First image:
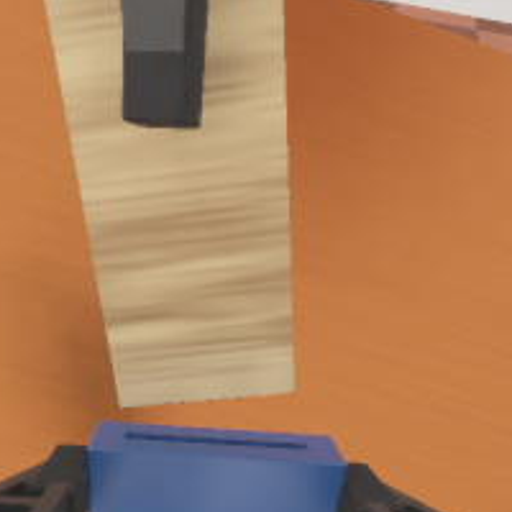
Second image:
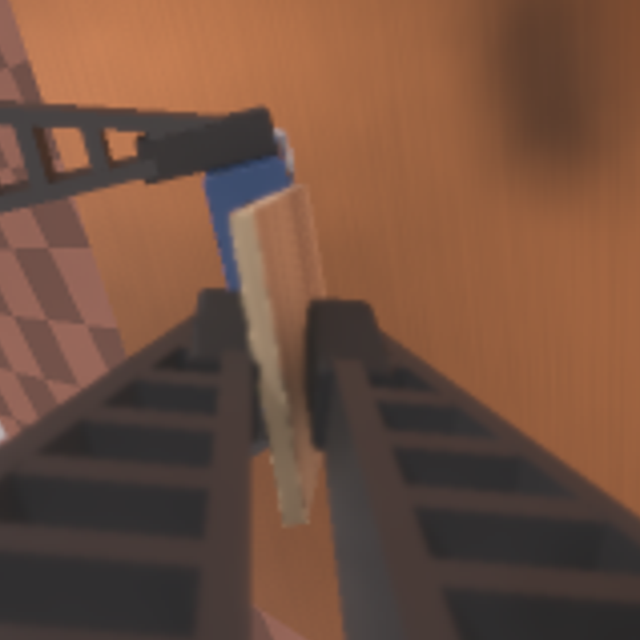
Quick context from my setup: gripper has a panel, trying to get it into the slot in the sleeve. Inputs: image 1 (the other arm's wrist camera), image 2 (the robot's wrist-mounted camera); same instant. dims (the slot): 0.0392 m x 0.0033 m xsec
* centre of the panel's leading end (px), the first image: (206, 398)
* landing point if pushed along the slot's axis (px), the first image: (204, 425)
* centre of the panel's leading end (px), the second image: (316, 280)
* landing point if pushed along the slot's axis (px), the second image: (314, 271)
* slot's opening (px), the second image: (270, 292)
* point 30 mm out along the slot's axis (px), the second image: (273, 342)
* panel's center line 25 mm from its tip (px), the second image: (306, 299)
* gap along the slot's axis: 6.4 mm
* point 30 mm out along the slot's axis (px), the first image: (229, 296)
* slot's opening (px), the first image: (216, 441)
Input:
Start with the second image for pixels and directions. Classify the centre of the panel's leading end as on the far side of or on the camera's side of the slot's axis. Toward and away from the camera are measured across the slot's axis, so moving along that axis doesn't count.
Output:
camera's side
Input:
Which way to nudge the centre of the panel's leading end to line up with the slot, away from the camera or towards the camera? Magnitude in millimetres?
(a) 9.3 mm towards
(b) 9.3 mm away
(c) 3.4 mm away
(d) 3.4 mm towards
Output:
c
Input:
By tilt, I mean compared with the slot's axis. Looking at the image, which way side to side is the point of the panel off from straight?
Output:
Right
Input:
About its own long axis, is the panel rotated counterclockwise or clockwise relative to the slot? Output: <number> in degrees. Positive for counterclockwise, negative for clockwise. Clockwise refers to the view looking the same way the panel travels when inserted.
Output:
-2
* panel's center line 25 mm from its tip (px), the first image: (194, 284)
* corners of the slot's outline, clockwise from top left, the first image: (126, 432), (306, 444), (309, 450), (124, 438)
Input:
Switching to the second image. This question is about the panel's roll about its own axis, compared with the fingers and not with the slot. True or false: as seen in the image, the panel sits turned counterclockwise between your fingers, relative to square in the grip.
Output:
True
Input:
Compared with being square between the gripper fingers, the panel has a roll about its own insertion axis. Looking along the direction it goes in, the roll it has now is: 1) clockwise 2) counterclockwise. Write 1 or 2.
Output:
2
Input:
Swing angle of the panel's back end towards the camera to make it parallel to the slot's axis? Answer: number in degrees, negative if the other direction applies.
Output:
-10
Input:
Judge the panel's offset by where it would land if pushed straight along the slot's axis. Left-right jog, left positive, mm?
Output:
9.4 mm
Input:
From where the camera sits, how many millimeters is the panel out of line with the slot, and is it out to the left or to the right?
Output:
9.4 mm, to the right
